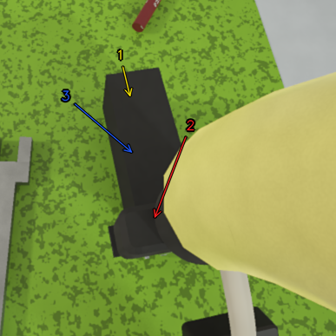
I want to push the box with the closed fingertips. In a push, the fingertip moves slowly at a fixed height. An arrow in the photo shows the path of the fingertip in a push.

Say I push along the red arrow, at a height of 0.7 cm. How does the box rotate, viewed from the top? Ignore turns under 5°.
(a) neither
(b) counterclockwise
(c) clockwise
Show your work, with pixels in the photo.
The push goes from (185, 137) to (155, 216).
In the photo, it goes mostly down.
The center of mass is at (143, 148). Projected to the push's height, it's at (138, 158).
The push's line passes right of the center of mass.
Pushing down, right of the center of mass, turns it clockwise.
Answer: c
